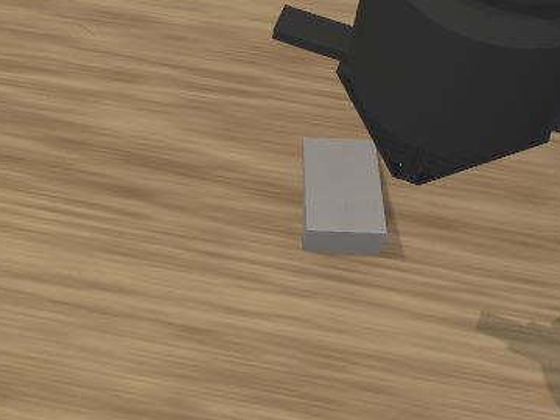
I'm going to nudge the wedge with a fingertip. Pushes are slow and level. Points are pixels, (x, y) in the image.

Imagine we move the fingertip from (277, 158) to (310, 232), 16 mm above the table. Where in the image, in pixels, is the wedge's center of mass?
(341, 202)

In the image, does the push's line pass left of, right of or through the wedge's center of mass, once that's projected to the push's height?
Left of it

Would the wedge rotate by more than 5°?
Yes
